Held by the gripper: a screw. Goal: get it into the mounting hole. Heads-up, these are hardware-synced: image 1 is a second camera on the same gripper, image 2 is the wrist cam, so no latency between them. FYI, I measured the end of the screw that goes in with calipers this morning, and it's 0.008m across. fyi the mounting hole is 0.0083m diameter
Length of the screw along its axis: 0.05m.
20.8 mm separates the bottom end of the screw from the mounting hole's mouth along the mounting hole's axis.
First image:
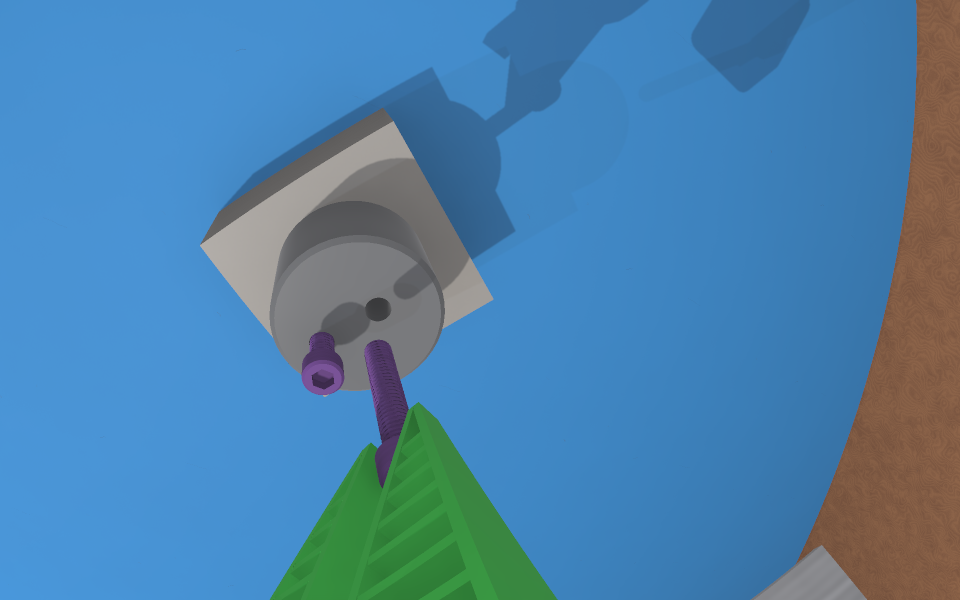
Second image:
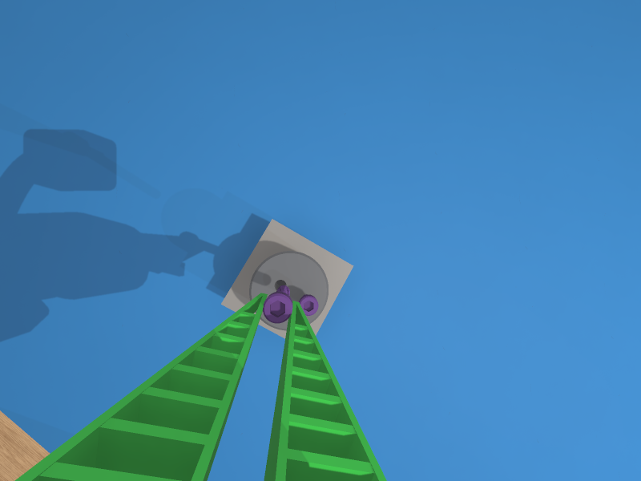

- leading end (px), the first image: (377, 351)
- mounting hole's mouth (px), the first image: (378, 309)
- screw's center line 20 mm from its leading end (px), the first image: (387, 393)
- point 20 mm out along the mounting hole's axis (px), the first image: (385, 343)
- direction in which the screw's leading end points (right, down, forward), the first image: [-0.29, -0.44, 0.85]
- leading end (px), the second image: (283, 291)
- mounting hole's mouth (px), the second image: (280, 285)
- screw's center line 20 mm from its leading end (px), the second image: (281, 296)
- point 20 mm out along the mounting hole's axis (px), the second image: (279, 289)
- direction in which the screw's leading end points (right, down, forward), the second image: [-0.10, 0.06, 0.99]
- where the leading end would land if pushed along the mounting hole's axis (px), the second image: (284, 287)
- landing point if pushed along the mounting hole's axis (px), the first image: (371, 315)
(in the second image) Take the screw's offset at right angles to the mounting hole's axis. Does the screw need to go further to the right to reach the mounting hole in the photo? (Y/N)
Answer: N
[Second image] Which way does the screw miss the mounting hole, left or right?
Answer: right
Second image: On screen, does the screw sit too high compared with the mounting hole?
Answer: No
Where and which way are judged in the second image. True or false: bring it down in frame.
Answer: False
